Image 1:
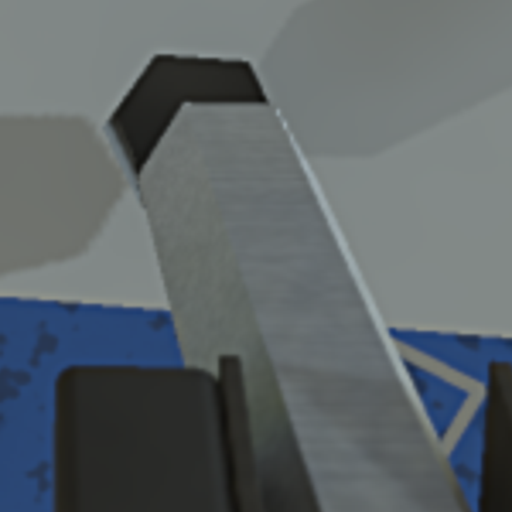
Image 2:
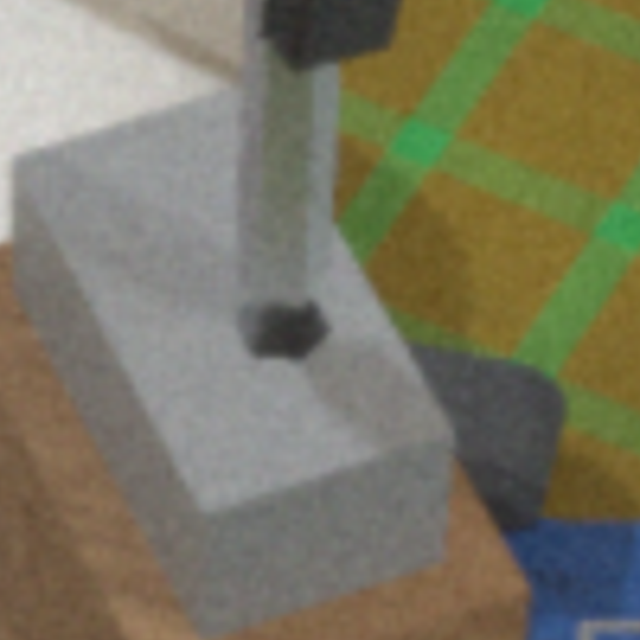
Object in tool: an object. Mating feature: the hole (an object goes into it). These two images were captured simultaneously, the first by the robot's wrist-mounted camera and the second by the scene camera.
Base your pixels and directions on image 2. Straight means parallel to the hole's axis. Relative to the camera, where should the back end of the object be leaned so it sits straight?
Toward the camera
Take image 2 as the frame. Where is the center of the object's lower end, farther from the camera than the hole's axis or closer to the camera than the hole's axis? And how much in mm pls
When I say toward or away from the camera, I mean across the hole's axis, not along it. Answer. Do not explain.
Farther, 1.4 mm
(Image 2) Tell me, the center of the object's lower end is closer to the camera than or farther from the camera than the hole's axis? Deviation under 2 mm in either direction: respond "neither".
neither
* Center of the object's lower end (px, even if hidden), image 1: x=225, y=174
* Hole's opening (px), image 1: x=195, y=135
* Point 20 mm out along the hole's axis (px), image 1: x=221, y=244
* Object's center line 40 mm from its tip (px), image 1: x=337, y=485
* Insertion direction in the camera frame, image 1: [0.06, -0.20, 0.98]
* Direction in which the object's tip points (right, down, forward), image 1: [0.02, -0.23, 0.97]
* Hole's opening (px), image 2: x=281, y=324
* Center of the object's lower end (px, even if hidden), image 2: x=282, y=278
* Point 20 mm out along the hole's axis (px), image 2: x=286, y=197
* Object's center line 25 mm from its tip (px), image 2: x=289, y=107
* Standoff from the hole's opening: 5.7 mm
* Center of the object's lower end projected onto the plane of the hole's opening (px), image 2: x=280, y=314
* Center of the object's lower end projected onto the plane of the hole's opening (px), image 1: x=217, y=145
